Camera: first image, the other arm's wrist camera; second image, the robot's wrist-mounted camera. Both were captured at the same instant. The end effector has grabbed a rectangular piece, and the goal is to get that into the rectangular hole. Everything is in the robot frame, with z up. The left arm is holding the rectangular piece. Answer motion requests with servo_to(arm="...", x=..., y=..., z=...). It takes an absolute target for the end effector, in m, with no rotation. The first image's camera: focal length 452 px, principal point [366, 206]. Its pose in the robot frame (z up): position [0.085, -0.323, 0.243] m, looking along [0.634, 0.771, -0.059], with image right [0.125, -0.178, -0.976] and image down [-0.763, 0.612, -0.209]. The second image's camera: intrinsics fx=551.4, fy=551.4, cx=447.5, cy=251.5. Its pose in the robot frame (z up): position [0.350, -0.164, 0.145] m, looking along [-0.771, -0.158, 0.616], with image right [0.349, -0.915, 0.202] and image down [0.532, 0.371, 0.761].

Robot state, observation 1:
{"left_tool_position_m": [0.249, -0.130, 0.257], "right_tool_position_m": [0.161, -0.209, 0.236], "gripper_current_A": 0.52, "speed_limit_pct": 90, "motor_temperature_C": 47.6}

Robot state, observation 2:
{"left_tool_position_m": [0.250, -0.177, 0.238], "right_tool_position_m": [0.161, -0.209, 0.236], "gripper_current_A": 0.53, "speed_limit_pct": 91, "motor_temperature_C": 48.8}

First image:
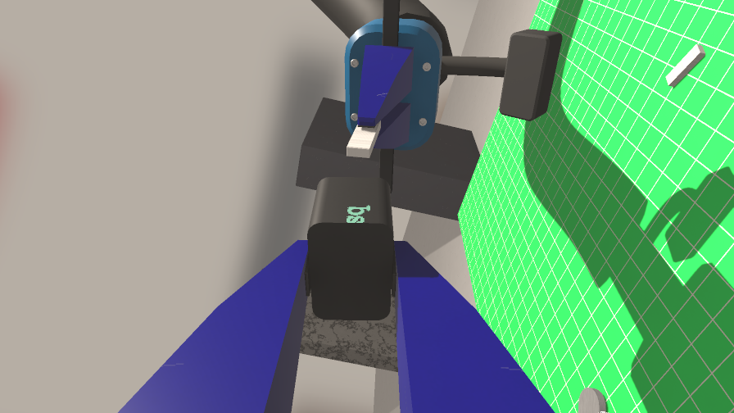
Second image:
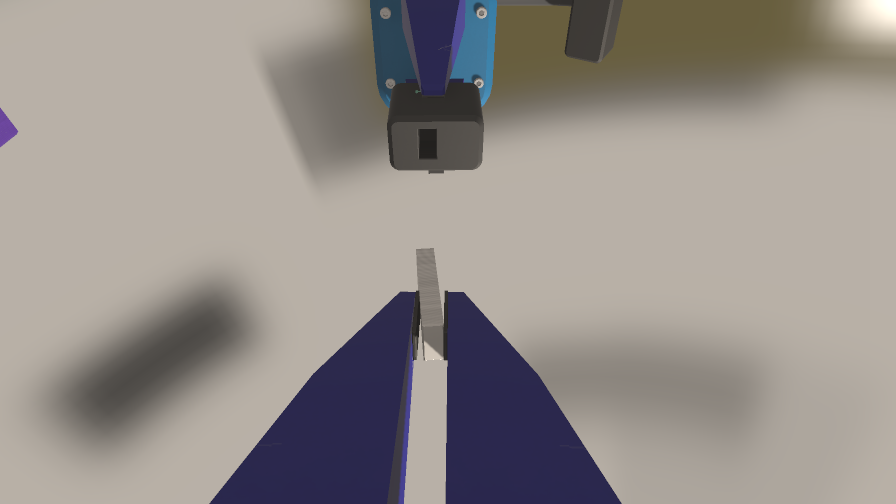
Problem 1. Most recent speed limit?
91%
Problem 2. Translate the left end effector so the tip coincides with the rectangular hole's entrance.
servo_to(arm="left", x=0.192, y=-0.199, z=0.234)
